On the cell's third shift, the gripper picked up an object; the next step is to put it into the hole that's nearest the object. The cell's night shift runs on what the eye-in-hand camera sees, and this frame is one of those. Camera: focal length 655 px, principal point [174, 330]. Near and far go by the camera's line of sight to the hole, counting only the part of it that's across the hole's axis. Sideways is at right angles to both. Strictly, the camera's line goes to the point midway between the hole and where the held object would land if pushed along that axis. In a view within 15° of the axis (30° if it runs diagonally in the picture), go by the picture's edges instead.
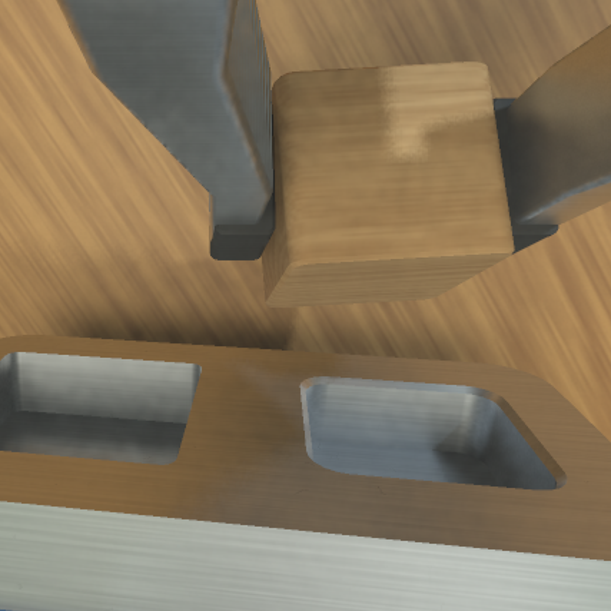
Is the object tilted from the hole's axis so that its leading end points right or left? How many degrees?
Right, 13°
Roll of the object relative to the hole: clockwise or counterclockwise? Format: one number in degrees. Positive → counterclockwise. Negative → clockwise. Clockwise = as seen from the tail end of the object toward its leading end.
8
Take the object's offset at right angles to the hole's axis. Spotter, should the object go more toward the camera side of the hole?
No
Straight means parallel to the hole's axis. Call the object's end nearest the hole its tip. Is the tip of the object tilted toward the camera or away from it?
toward
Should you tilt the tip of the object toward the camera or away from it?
away
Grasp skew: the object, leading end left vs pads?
No
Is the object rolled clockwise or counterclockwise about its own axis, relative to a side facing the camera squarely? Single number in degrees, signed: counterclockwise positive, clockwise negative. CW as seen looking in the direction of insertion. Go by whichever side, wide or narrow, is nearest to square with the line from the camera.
18
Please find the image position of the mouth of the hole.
[415, 423]
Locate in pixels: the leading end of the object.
[374, 284]
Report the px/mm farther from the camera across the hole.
2.3
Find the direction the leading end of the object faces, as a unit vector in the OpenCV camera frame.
[0.06, 0.98, -0.17]
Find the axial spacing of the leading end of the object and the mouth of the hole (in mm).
25.8 mm
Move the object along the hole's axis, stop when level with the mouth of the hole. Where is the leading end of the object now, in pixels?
[358, 423]
